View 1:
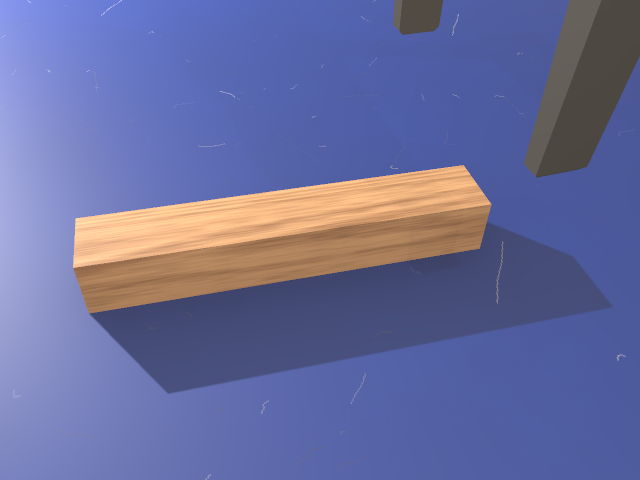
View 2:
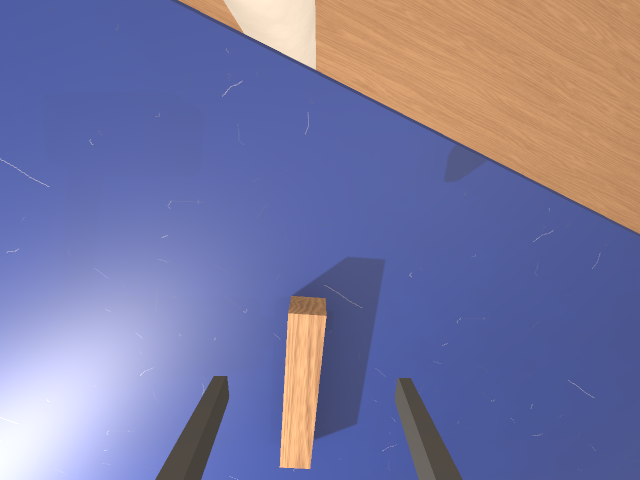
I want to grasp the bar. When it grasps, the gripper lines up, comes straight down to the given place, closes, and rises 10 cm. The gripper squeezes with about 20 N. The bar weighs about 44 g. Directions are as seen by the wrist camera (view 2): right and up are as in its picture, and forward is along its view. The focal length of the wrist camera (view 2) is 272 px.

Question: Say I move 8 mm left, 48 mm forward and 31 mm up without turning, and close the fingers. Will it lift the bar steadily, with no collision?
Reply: Yes.

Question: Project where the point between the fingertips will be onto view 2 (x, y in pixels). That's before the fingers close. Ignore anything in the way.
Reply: (303, 301)

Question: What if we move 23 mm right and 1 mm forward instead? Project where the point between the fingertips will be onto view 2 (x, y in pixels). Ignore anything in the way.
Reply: (359, 385)

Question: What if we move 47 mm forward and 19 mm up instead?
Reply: (314, 321)
